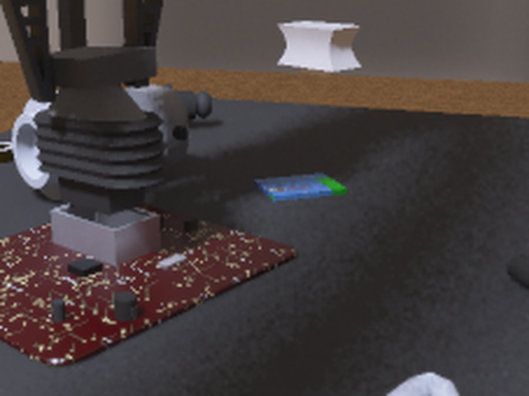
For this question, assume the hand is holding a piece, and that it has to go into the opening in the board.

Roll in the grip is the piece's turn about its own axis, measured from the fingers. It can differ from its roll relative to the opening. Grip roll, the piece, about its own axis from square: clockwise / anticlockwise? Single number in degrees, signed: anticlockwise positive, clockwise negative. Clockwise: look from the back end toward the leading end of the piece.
9
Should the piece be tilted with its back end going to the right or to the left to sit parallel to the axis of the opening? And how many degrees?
Right, 2 degrees
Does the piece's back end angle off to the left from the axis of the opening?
Yes
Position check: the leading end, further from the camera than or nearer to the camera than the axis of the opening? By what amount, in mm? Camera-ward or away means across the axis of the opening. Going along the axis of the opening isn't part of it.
Can't tell exactly from this view: probably between 6.0 mm nearer and 5.0 mm further. A closer look or another angle would help.
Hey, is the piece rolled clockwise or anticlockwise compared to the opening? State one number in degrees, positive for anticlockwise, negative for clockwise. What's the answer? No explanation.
-3
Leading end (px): (102, 203)
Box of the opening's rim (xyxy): [58, 198, 150, 228]
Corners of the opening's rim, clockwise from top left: (58, 209), (94, 198), (150, 215), (114, 228)
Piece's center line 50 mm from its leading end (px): (88, 62)
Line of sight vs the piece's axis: 74 degrees
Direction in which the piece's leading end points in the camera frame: [0.10, 0.98, 0.20]
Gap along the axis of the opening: 3.4 mm
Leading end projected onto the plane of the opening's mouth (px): (103, 212)
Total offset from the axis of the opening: 0.5 mm
